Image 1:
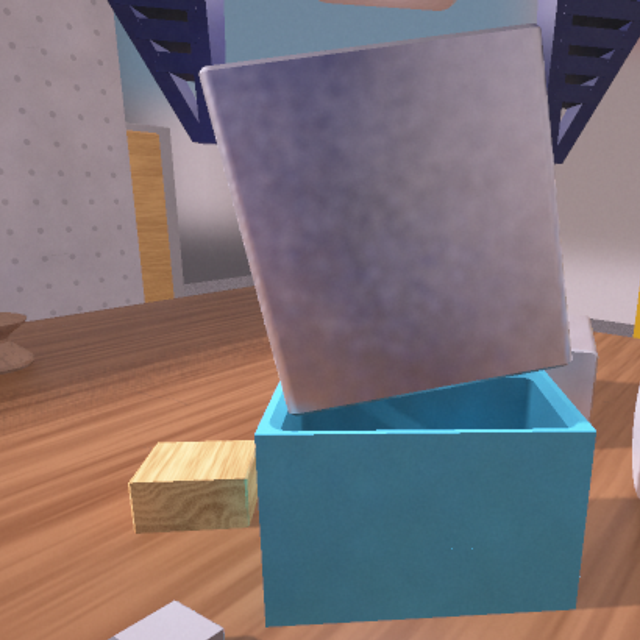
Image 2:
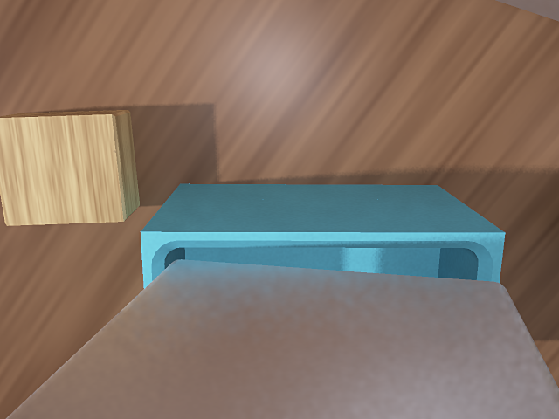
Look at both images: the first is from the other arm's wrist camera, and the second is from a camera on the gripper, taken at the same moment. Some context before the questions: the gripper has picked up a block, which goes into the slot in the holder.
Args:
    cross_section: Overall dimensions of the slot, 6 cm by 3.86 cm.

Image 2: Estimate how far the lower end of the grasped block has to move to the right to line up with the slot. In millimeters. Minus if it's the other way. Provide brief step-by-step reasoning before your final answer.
Leading end at (327, 363), slot at (321, 345)
Gap along the axis ≈ 7.3 mm
Pushed straight in, it lands at (323, 344)
Its miss has a component of 2.8 px to the right
Scale that way ≈ 5.14 px/mm
Offset = 2.8 / 5.14 = 0.5 mm
So: -0.5
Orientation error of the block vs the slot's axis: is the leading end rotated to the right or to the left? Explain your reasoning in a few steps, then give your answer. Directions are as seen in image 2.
Leading end at (327, 363)
10 mm back along its center line: (321, 395)
If it were straight, that would be at (333, 395)
The difference has a component of 11.8 px to the left
At about 6.09 px/mm, that's 11.8 / 6.09 = 1.9 mm
Its tail end leans asin(1.9 / 10) = 11° that way, so its leading end points to the right
So: Right
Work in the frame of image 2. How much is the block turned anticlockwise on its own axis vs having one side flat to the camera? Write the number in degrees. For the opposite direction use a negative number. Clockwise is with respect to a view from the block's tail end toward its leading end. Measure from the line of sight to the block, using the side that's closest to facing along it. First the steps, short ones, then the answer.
Across its leading end, its midline runs from (178, 349) to (491, 380)
Square to the camera, that would run from (178, 330) to (487, 400)
So it's rolled about 8° anticlockwise
So: +8
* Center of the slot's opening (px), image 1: (424, 394)
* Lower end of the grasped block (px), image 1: (427, 364)
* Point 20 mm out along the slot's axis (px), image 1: (426, 309)
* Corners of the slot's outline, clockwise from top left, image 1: (300, 369), (531, 370), (574, 424), (277, 427)
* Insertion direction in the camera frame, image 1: [-0.05, 0.95, 0.30]
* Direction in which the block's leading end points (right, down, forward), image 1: [0.14, 0.93, 0.34]
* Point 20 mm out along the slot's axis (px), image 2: (331, 406)
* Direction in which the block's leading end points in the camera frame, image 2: [0.17, -0.27, 0.95]
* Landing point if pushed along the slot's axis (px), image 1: (426, 394)
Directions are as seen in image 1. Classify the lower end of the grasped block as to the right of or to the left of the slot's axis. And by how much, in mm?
0.5 mm right
